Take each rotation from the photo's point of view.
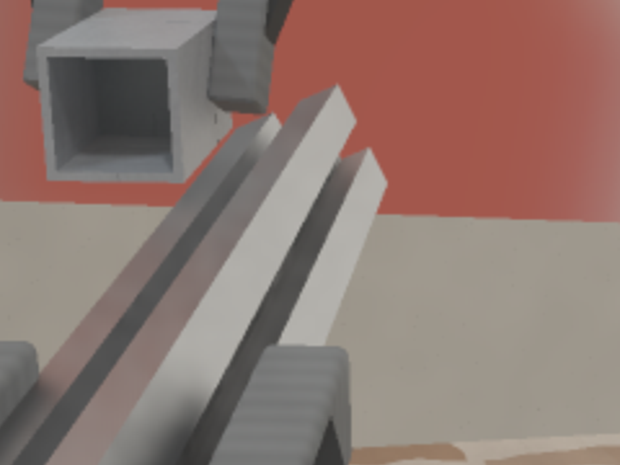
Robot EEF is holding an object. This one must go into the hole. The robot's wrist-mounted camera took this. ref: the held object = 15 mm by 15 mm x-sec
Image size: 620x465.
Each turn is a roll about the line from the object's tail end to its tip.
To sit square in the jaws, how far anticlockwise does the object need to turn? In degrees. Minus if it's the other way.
-25

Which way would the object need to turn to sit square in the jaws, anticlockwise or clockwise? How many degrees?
clockwise, 25°
